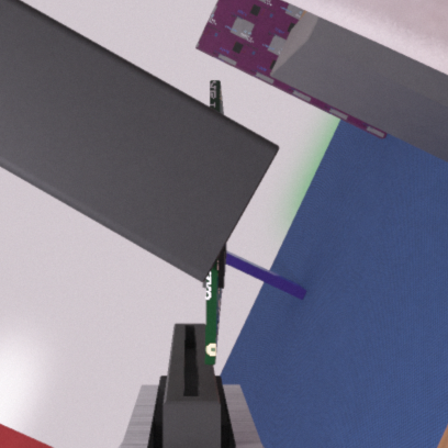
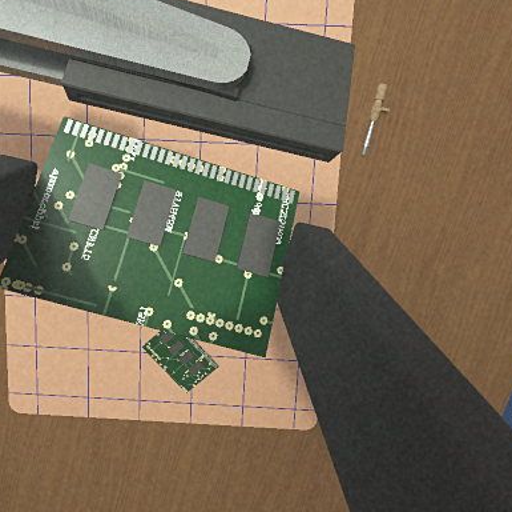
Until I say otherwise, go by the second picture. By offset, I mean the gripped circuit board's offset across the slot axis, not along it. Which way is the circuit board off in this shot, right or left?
It's off to the left.

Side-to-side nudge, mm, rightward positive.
2.8 mm

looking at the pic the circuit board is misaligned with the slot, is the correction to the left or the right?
to the right

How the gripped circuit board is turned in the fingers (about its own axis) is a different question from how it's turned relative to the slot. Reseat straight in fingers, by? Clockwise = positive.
-4°

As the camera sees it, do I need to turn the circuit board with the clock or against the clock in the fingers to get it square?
against

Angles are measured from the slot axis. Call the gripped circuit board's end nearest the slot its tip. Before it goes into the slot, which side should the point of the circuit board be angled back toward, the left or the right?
It should be angled back toward the left.

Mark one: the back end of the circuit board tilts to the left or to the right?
left

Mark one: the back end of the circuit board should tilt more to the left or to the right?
right

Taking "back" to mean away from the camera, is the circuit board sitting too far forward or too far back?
too far back

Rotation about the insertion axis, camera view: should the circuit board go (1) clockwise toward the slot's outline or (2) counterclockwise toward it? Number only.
2

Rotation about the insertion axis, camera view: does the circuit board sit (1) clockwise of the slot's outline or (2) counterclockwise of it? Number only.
1
